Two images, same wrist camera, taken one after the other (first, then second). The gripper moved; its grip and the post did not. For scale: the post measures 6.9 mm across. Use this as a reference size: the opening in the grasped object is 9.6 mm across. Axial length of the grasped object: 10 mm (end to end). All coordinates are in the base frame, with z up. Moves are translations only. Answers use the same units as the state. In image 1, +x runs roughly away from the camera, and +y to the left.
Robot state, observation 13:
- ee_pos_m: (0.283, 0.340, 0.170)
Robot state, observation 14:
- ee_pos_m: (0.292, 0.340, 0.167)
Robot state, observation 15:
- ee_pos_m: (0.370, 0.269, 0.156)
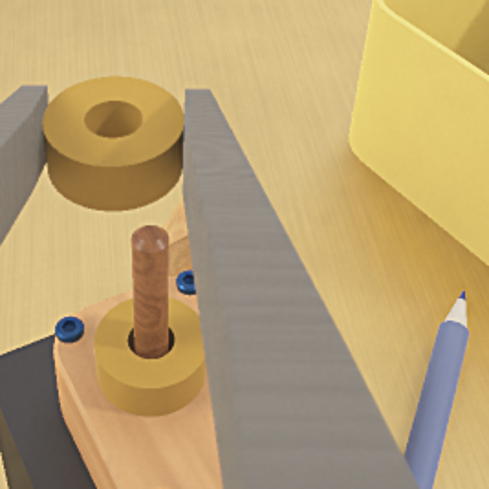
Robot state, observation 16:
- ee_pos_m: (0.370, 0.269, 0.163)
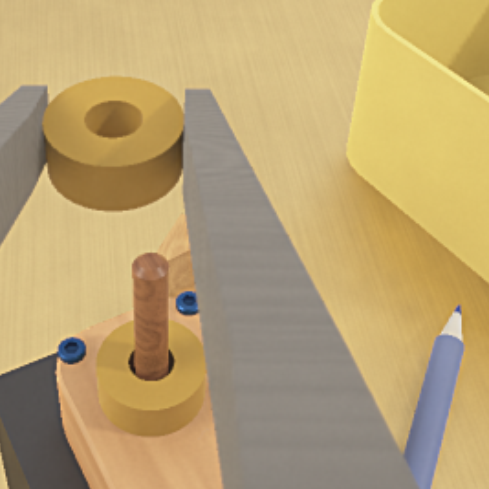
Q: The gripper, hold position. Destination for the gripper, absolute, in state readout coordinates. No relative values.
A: (0.370, 0.269, 0.163)
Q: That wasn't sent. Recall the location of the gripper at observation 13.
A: (0.283, 0.340, 0.170)
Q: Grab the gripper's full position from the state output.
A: (0.370, 0.269, 0.163)
